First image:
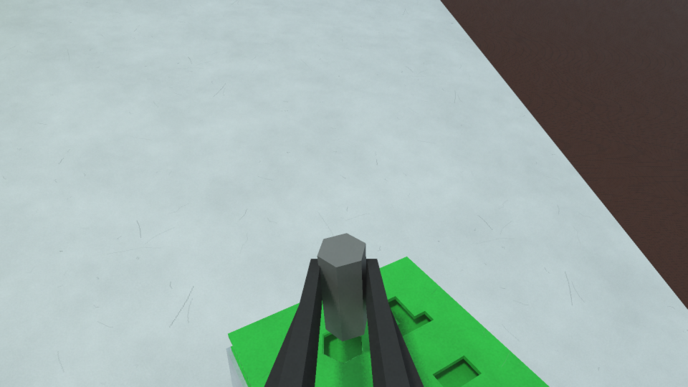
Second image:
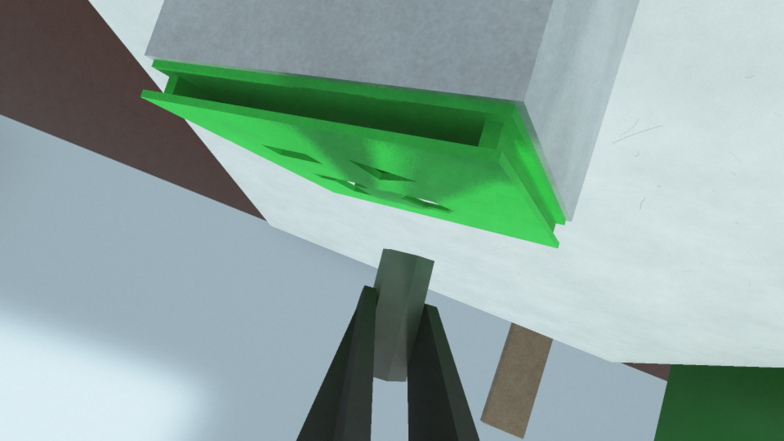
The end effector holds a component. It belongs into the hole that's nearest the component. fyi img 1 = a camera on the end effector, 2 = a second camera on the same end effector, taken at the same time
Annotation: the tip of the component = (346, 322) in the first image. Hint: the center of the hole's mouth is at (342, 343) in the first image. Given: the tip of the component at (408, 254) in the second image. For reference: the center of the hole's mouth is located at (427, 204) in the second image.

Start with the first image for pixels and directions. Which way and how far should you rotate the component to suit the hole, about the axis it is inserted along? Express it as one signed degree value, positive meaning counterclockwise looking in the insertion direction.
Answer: +13°
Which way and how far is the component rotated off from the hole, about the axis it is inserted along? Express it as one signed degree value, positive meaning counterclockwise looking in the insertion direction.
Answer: -13°
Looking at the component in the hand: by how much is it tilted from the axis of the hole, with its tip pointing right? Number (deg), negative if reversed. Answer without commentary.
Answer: 3
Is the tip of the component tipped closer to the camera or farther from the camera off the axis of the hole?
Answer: farther
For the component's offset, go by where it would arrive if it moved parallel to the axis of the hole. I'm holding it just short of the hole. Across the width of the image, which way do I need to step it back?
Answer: To the left.
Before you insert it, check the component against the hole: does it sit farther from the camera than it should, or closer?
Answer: Closer
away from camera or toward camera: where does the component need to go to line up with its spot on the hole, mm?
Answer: away from camera, 4 mm
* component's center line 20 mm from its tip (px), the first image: (343, 280)
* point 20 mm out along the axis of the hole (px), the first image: (342, 304)
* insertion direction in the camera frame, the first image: [0.00, 0.84, 0.54]
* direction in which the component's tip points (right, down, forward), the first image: [0.05, 0.82, 0.57]
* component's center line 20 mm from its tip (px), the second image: (390, 326)
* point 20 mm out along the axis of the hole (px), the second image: (406, 272)
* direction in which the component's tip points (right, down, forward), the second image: [0.24, -0.96, 0.11]
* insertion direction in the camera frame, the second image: [0.29, -0.95, 0.08]
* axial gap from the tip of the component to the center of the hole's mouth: 15 mm
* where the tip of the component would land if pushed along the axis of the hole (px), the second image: (424, 201)
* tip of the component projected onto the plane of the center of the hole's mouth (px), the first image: (346, 352)
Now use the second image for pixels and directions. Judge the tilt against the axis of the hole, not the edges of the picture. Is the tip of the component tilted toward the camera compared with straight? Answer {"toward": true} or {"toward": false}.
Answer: {"toward": false}
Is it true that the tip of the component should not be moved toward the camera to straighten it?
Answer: No
